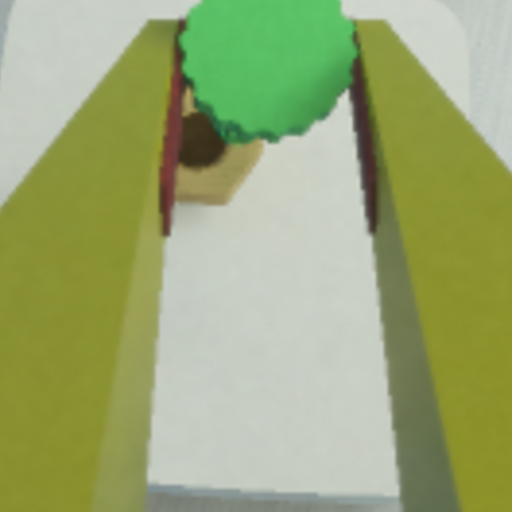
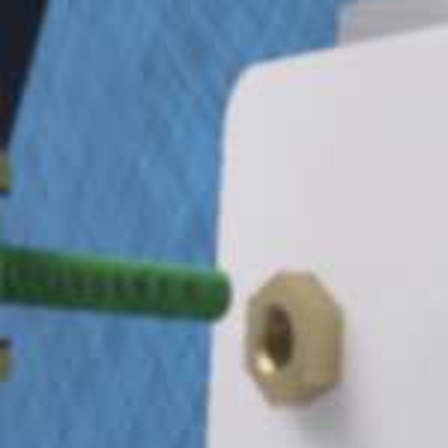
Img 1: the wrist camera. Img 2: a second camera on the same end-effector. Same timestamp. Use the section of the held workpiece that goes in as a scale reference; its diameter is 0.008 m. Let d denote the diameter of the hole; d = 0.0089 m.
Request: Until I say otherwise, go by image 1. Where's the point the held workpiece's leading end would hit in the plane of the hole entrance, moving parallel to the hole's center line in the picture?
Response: (237, 139)
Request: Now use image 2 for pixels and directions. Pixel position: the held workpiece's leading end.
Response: (217, 296)
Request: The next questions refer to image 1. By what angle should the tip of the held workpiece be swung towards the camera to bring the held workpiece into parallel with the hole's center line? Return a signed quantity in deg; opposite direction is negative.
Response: +10
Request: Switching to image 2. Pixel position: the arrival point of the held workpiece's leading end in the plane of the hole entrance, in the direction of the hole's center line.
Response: (275, 297)
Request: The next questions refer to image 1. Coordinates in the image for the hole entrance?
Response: (196, 138)
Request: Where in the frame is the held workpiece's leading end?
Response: (238, 118)
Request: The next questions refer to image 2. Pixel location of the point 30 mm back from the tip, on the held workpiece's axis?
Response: (30, 277)
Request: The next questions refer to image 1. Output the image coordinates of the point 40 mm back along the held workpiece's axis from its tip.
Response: (265, 57)
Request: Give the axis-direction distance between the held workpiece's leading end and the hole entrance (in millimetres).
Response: 9.4 mm
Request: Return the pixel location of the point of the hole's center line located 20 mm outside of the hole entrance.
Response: (194, 90)
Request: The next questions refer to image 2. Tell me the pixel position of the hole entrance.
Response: (274, 339)
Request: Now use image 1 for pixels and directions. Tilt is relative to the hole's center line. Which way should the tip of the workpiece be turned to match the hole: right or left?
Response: Right
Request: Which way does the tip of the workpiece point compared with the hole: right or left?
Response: Left
